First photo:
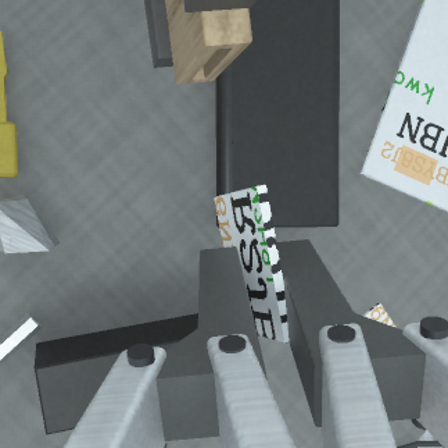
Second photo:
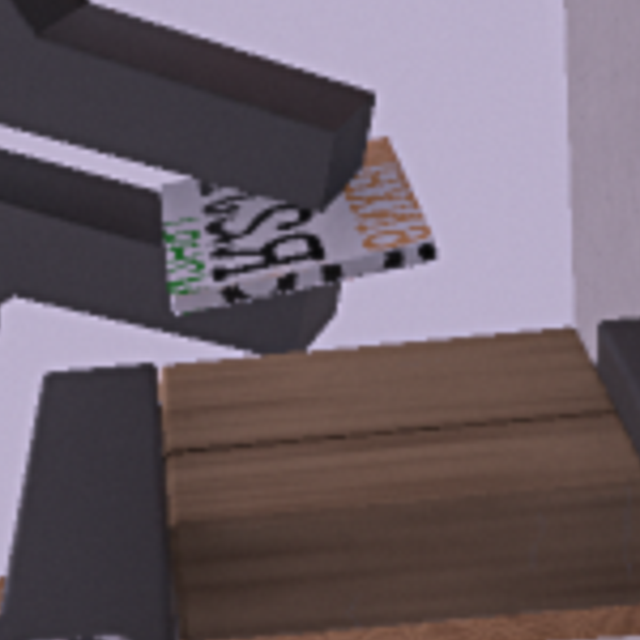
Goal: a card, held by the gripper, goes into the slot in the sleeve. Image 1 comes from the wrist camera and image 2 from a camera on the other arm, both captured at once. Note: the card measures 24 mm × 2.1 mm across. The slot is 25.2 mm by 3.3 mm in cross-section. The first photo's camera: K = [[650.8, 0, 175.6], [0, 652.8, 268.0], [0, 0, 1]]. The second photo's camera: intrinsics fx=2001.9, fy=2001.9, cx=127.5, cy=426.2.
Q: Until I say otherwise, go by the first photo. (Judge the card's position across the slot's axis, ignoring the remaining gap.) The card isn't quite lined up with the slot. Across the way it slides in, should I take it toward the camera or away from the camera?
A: away
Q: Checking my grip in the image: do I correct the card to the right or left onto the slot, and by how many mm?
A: Left, 2.5 mm
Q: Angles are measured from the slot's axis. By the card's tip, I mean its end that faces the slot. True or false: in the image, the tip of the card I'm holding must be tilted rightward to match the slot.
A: True
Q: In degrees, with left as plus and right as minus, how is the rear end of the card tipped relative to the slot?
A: -3°
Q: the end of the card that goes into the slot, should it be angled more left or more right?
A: right
